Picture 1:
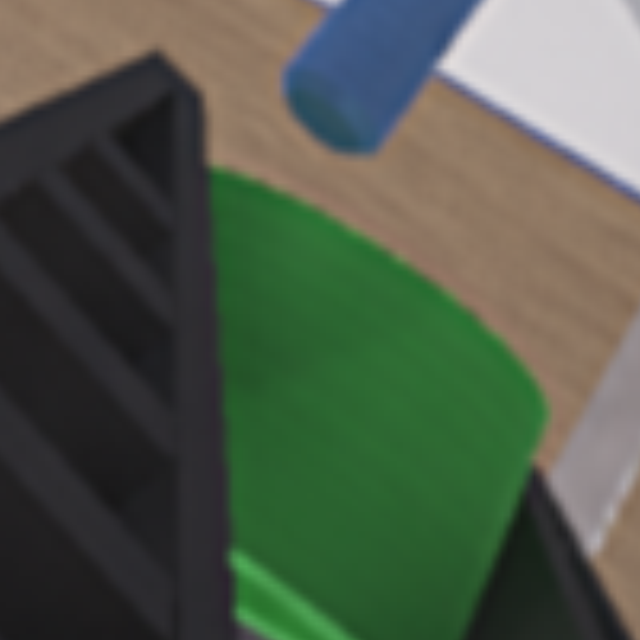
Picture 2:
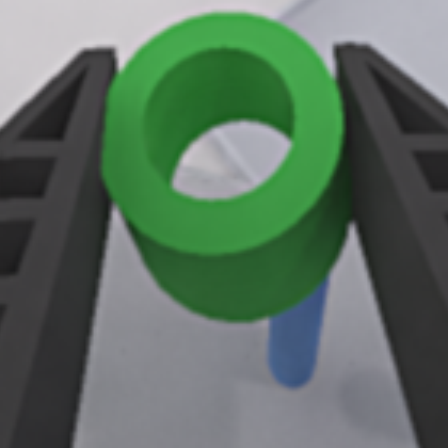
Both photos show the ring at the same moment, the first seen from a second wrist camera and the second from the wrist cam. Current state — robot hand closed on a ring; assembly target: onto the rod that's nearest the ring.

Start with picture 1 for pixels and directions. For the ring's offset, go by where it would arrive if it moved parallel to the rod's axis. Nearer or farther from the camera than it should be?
farther

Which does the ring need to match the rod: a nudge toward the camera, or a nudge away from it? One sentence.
It needs a nudge toward the camera.

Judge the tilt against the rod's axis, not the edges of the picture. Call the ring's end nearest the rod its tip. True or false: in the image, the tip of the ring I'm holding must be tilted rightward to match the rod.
True

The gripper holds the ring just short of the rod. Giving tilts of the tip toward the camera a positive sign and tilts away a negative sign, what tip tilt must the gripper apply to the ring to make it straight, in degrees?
-5°

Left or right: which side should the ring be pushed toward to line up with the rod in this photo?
left
